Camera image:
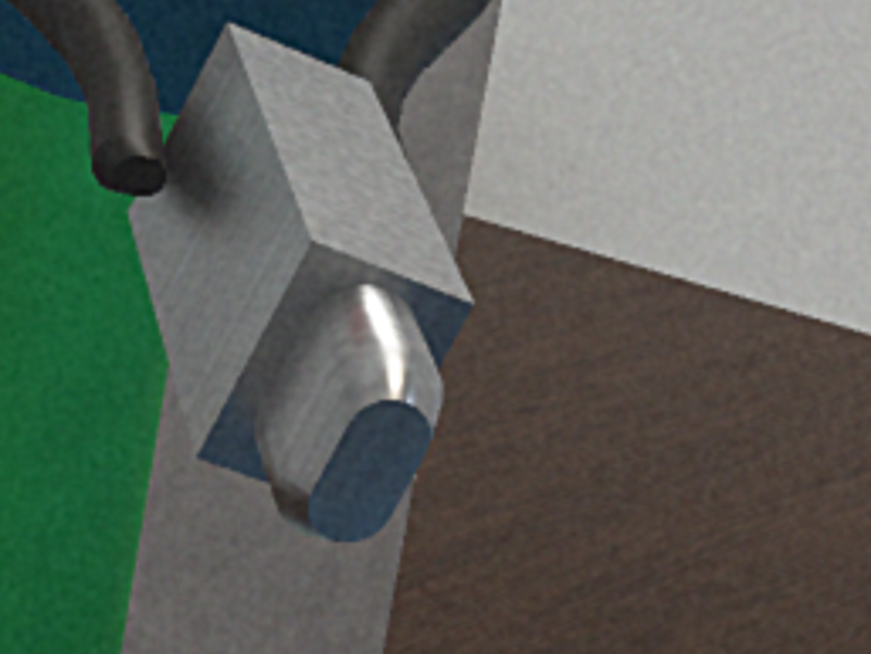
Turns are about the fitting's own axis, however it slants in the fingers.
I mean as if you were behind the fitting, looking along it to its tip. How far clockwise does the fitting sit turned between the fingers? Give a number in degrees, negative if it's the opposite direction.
-15.5
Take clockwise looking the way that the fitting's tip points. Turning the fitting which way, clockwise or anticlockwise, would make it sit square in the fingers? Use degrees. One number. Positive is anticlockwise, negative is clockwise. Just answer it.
-15.5
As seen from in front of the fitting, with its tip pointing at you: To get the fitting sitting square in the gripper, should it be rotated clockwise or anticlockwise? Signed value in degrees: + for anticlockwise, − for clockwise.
15.5
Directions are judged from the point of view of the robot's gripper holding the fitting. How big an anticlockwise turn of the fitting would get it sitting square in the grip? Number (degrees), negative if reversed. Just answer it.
-15.5
